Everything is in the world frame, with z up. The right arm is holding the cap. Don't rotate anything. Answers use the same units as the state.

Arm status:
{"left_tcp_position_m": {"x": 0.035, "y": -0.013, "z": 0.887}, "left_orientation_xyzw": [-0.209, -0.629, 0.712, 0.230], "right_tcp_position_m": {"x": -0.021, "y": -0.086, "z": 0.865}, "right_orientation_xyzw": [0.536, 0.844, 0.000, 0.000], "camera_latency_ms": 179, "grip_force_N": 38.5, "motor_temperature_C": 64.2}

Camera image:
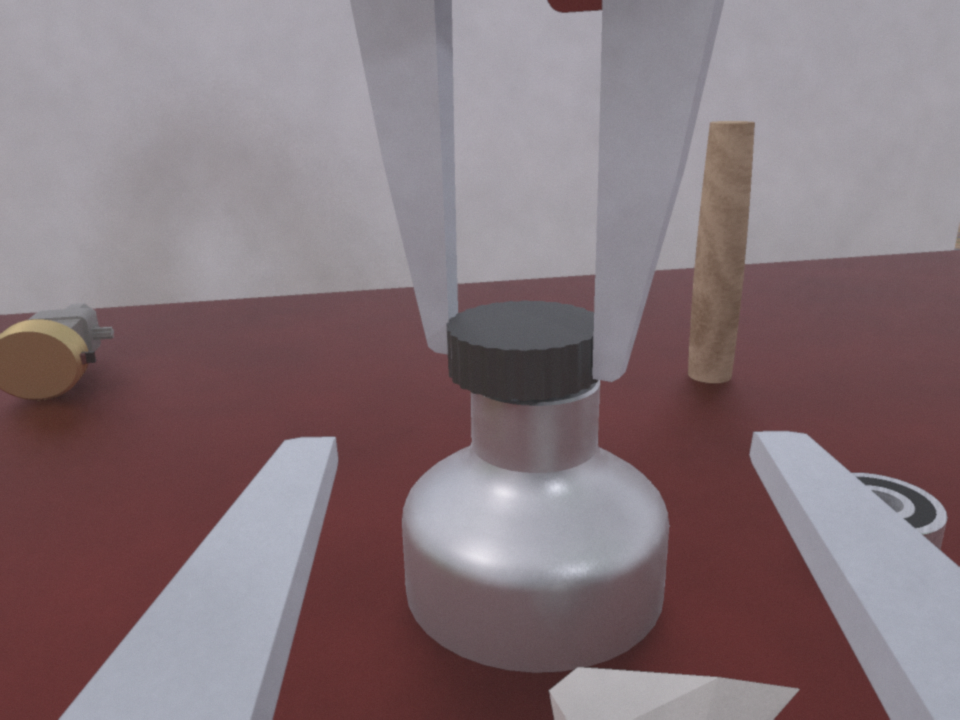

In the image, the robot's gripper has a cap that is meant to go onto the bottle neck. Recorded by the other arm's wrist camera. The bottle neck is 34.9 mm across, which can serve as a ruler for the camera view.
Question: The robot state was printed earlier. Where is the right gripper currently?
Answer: {"x": -0.021, "y": -0.086, "z": 0.865}

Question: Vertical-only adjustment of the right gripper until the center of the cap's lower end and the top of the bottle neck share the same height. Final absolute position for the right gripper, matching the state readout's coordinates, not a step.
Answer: {"x": -0.021, "y": -0.086, "z": 0.862}

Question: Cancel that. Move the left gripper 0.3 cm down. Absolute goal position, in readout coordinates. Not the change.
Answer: {"x": 0.035, "y": -0.013, "z": 0.884}
